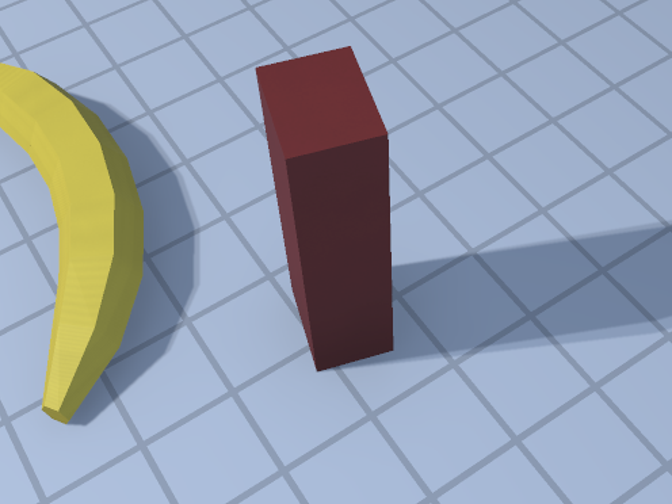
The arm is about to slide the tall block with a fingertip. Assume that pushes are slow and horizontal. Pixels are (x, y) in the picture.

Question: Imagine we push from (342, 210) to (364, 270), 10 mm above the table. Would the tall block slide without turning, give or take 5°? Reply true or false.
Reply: false
